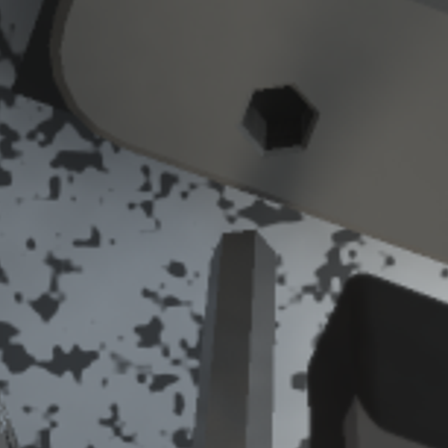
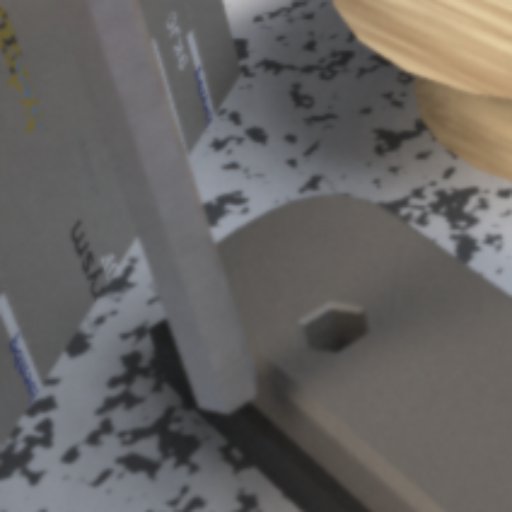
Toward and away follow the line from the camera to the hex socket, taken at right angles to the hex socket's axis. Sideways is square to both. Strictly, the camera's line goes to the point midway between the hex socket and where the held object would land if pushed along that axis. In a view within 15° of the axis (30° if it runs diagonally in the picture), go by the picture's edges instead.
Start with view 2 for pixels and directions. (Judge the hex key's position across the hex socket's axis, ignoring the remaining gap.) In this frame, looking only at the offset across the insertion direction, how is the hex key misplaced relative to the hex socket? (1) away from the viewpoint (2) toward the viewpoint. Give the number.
2
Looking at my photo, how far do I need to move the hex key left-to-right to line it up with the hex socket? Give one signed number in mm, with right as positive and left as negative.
+13.4 mm
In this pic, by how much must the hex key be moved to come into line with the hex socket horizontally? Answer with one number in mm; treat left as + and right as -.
-13.4 mm
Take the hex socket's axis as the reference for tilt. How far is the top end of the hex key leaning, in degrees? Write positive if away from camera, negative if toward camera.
-2°
